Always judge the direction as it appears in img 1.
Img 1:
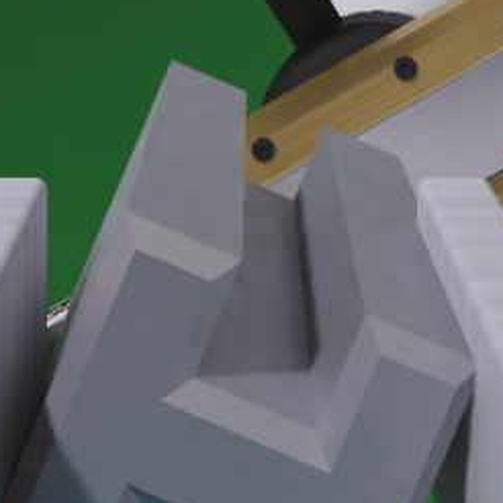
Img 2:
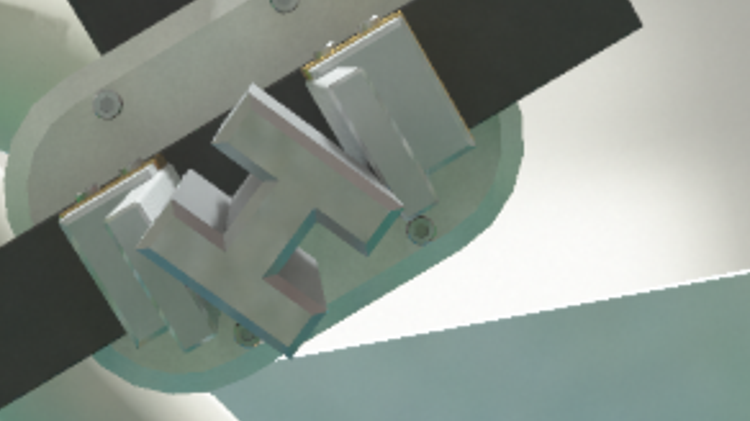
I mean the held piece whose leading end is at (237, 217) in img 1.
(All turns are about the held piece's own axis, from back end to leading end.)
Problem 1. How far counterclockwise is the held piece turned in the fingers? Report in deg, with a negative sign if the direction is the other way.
-23
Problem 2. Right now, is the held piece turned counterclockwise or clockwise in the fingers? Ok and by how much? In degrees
Clockwise, 23°
